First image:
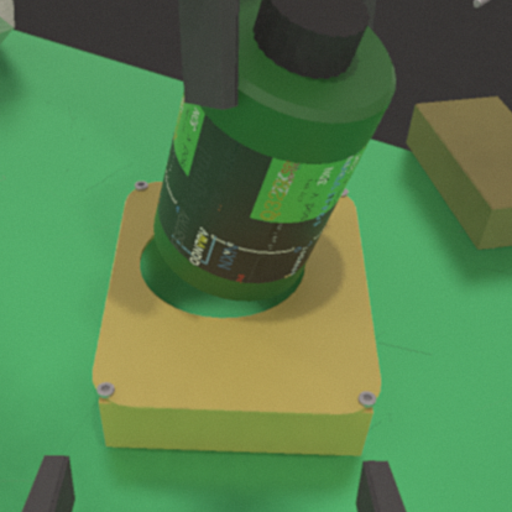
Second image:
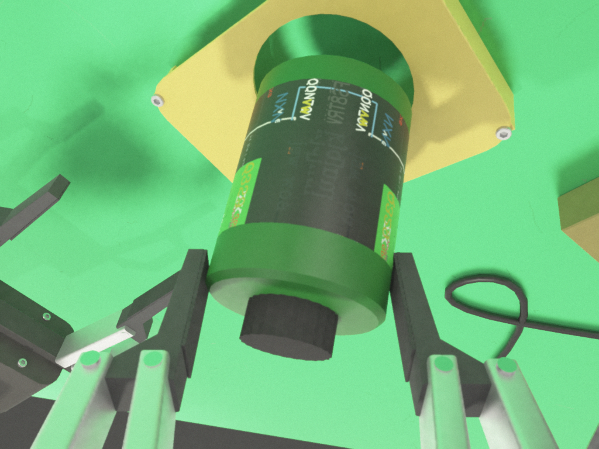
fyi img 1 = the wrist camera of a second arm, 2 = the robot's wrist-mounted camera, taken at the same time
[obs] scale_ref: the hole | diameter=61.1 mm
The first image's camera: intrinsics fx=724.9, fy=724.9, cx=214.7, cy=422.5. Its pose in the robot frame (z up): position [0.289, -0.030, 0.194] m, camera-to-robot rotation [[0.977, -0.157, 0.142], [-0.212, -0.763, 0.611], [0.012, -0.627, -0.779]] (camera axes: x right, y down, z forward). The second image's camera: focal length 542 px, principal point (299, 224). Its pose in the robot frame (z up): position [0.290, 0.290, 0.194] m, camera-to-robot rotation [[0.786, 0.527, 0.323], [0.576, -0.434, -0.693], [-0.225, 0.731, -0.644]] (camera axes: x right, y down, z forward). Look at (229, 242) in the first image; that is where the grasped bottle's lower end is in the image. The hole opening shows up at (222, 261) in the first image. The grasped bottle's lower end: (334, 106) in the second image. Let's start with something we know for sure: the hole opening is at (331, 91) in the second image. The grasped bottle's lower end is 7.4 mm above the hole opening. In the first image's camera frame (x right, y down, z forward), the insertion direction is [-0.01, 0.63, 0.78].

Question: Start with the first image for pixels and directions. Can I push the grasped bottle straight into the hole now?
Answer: Not yet. Tilt the grasped bottle's tail end 13.3 deg left and 9.3 deg away from the camera, pivoting on its leading end. Move the grasped bottle 2.3 mm left. Then push it straight in.
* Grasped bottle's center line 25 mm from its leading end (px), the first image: (248, 190)
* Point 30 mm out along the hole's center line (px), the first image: (224, 189)
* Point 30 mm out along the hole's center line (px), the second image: (314, 142)
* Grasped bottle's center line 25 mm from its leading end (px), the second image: (322, 163)
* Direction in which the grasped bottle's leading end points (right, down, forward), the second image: [0.19, -0.89, 0.42]
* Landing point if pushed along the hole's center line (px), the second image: (338, 94)
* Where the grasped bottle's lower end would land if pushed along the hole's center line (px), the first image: (228, 258)
